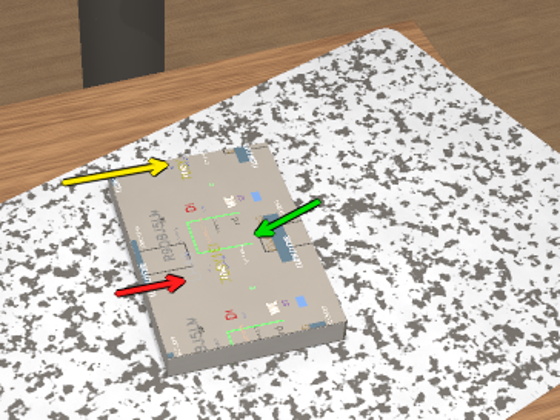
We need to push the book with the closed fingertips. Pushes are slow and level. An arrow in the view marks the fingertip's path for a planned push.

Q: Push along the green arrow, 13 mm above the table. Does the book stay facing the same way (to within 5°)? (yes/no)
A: yes
